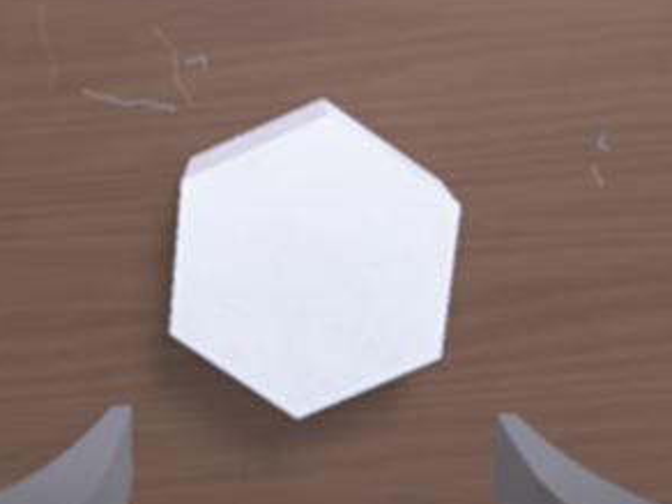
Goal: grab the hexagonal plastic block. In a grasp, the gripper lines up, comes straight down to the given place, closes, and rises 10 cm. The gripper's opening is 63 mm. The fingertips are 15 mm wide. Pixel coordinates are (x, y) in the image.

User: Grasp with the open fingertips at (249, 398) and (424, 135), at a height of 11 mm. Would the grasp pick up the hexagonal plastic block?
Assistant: Yes.
